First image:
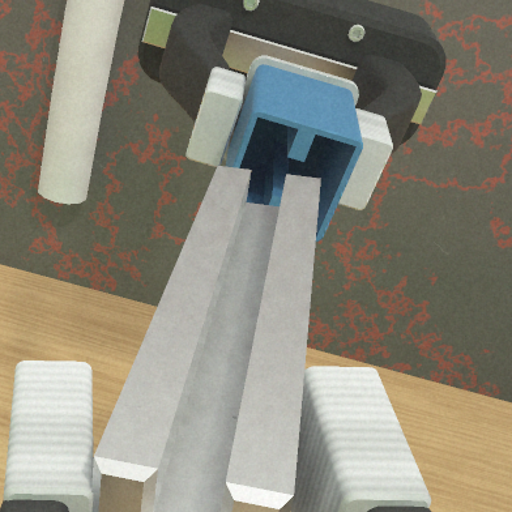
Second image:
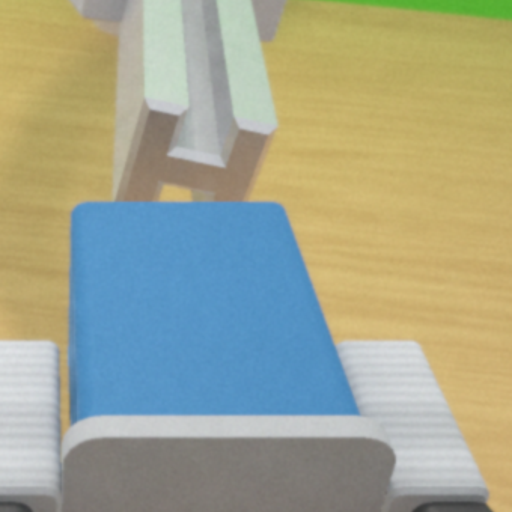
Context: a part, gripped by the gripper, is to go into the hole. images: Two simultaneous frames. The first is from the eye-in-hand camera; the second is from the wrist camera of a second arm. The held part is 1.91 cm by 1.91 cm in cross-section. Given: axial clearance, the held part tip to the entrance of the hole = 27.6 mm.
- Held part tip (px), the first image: (260, 218)
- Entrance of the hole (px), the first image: (288, 179)
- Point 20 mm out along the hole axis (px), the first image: (288, 215)
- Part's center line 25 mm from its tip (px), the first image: (248, 269)
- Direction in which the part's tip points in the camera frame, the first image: [0.26, -0.52, 0.82]
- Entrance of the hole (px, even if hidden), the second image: (170, 289)
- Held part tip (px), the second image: (191, 174)
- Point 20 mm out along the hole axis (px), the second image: (156, 205)
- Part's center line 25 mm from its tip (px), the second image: (185, 95)
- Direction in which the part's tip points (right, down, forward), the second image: [-0.07, 0.66, -0.74]
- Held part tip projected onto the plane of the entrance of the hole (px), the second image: (217, 284)
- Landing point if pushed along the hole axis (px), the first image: (264, 168)

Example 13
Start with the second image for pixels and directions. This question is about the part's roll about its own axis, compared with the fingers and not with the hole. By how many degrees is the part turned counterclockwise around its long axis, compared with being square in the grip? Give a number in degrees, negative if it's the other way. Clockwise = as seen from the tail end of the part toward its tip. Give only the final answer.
-1

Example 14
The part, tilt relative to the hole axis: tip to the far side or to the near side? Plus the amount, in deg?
1° to the far side

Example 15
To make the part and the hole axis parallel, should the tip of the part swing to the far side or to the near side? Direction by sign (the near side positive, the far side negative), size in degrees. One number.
+1

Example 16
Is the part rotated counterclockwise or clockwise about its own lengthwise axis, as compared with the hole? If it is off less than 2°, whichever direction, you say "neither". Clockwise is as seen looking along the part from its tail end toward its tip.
Counterclockwise

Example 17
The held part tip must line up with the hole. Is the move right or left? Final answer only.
Left

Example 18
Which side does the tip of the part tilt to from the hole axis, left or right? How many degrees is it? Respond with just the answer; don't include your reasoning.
5° left

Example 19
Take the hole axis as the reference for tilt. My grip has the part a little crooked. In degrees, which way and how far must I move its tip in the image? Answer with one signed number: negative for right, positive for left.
-5°

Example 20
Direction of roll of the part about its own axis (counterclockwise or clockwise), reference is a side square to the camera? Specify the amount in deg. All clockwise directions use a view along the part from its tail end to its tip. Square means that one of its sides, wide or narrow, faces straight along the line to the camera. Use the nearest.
20° counterclockwise
